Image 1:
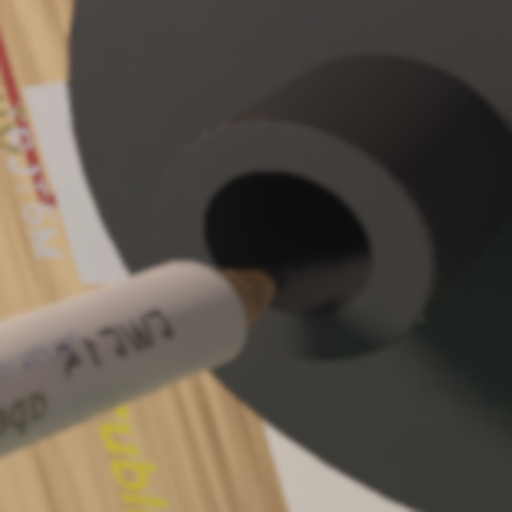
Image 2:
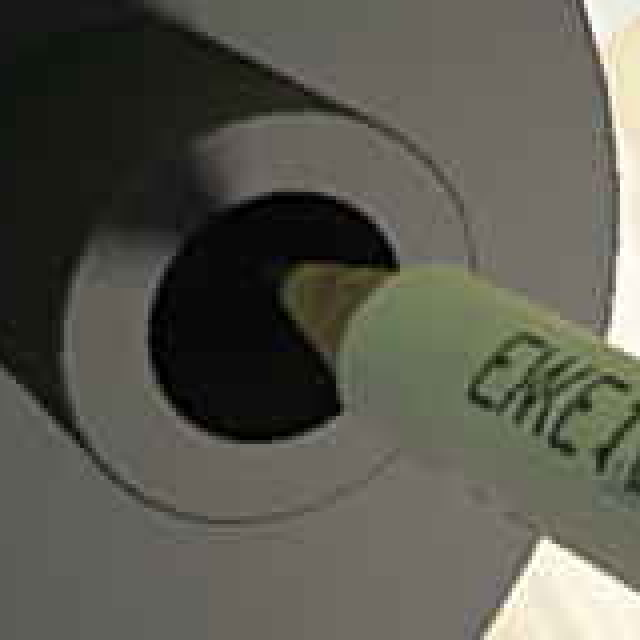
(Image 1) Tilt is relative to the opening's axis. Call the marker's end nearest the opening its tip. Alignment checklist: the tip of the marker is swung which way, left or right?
right
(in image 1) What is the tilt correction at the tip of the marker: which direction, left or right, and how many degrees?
Left, 9.2°
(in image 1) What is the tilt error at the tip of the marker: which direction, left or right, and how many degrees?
Right, 9.2°
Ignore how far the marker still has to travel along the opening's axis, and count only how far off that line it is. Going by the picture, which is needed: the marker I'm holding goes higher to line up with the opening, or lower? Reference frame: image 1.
higher
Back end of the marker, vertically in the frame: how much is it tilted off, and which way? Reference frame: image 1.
3.8°, up
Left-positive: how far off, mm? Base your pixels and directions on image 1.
-1.0 mm
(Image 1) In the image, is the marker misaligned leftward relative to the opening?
No
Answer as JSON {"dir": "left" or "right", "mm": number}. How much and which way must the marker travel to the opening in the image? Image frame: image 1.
{"dir": "left", "mm": 1.0}
